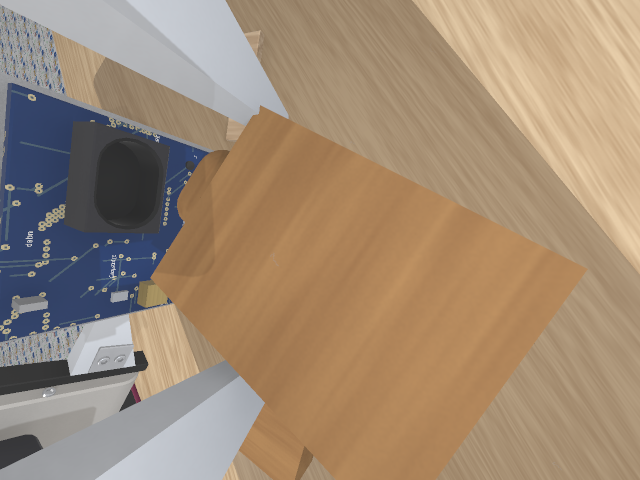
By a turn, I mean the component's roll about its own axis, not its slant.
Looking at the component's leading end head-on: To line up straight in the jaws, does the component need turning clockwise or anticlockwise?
clockwise

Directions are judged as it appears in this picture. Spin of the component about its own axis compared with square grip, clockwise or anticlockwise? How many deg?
12° clockwise

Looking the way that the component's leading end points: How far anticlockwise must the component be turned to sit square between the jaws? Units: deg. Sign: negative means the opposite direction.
12

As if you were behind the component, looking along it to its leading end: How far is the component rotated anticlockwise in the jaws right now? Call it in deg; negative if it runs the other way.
-12
